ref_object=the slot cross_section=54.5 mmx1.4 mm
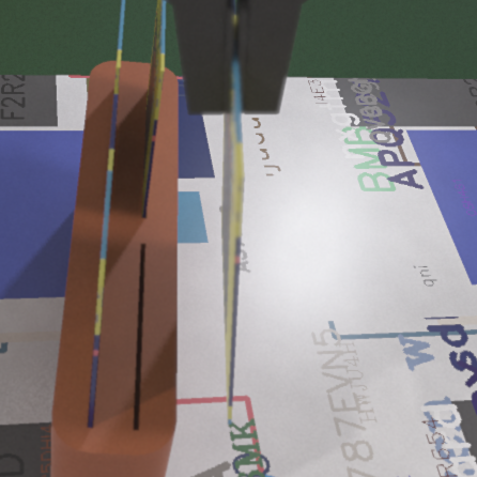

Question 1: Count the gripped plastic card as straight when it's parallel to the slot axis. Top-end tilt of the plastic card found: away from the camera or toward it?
The top end is tilted 6° toward the camera.

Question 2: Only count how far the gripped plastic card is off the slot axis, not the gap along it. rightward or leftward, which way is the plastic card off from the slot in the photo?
rightward

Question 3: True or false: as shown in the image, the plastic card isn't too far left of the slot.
True

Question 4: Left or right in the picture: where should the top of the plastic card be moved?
Right

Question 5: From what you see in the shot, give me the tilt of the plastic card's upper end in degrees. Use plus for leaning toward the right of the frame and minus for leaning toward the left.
-7°
